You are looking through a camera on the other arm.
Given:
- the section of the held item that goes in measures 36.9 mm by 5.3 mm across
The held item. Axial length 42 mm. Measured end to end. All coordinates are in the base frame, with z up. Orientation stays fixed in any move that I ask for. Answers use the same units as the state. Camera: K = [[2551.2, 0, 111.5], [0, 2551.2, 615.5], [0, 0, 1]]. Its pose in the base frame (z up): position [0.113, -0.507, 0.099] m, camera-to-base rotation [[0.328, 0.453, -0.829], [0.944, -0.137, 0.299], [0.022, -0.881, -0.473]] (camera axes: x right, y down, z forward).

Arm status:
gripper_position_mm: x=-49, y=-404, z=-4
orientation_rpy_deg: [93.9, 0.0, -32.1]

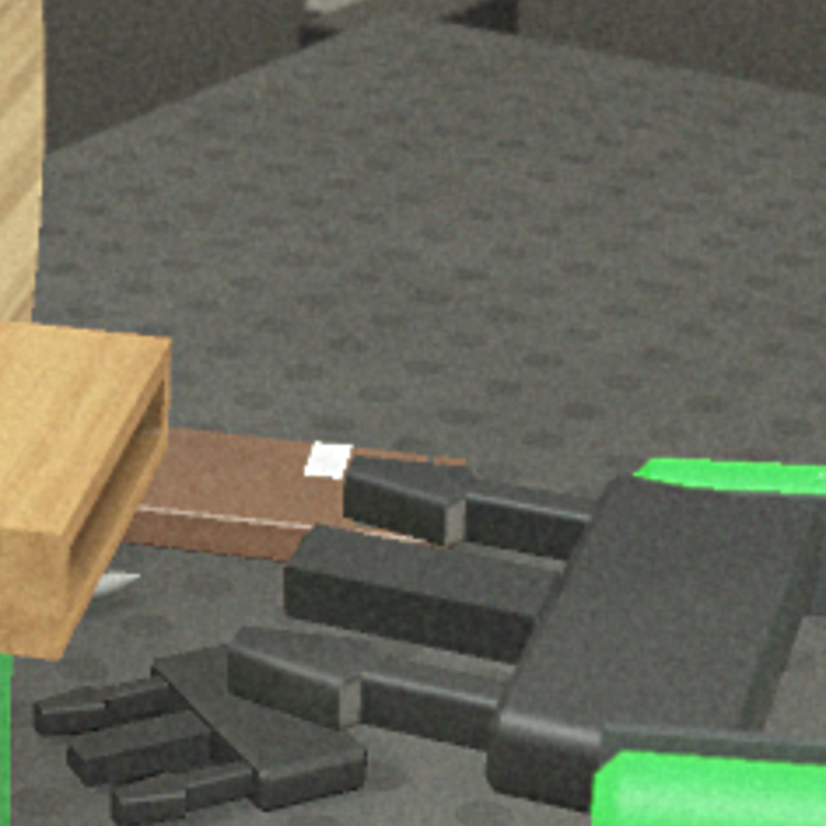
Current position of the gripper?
x=-49, y=-404, z=-4
